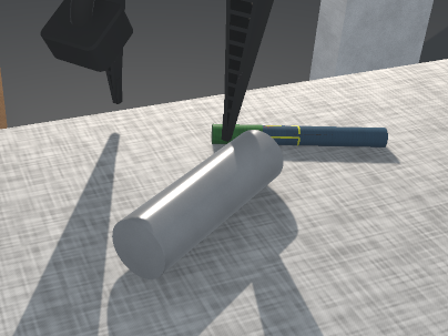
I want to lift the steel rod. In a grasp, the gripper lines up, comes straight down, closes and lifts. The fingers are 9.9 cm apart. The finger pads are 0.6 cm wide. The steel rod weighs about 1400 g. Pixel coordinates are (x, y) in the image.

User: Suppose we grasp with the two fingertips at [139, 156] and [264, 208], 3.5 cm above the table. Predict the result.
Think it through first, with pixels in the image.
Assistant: Way in: clear.
The fingers overlap it by 0.6 cm from their tips.
They meet a corner or a slope.
That's too steep for friction to hold.
Answer: It slips out of the fingers as they lift.
